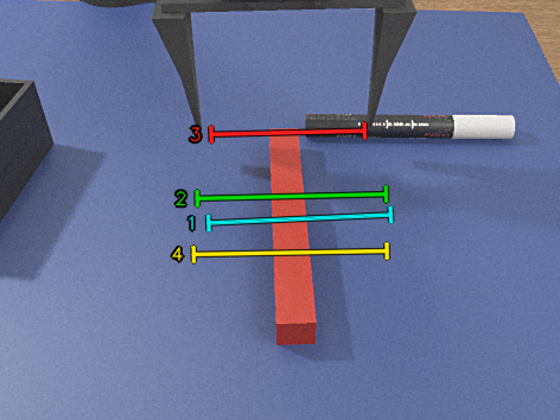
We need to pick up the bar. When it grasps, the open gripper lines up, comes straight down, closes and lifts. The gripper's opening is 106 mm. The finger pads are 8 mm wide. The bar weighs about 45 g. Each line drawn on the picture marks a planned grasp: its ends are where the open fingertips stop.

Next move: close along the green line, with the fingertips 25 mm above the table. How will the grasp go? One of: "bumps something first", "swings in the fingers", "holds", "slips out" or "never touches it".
never touches it
